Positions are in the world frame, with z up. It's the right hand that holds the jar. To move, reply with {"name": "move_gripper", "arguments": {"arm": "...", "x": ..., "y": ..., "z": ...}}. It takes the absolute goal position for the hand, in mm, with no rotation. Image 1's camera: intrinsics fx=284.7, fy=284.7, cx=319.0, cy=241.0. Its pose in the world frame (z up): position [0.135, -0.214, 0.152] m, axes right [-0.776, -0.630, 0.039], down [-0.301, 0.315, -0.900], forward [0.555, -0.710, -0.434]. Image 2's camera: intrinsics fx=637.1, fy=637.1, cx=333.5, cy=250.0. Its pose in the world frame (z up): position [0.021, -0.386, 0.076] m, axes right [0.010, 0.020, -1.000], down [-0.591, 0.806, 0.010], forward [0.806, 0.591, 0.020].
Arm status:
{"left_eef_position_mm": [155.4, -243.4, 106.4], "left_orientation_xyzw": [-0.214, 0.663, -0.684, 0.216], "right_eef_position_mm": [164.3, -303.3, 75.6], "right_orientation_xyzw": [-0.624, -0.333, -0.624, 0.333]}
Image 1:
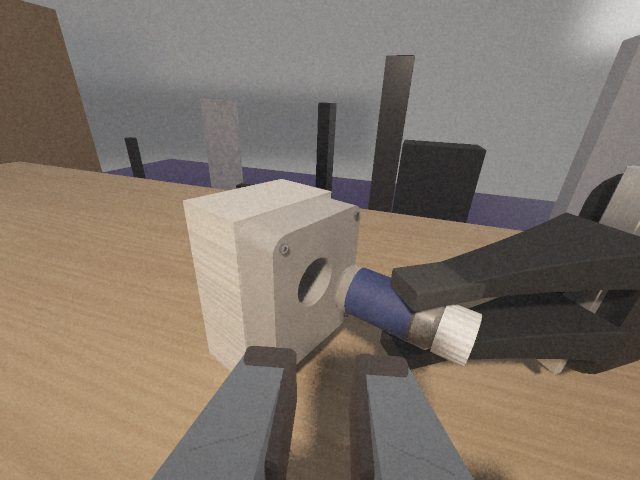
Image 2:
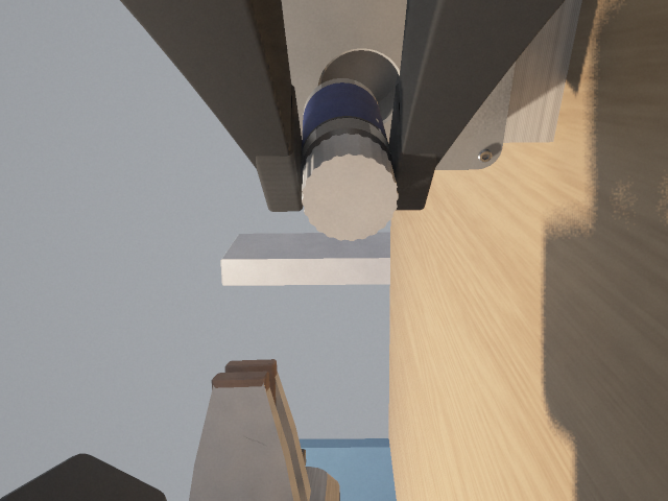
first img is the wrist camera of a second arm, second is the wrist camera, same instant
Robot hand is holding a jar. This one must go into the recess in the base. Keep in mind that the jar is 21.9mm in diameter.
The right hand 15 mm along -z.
{"name": "move_gripper", "arguments": {"arm": "right", "x": 164.3, "y": -303.3, "z": 60.6}}
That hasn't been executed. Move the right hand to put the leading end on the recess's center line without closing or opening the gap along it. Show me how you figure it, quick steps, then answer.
Now at [164.3, -303.3, 75.6]
Move by [0.0, 0.1, -6.1]
x: 164.3 + 0.0 = 164.3
y: -303.3 + 0.1 = -303.2
z: 75.6 - 6.1 = 69.5
Final answer: {"name": "move_gripper", "arguments": {"arm": "right", "x": 164.3, "y": -303.2, "z": 69.5}}
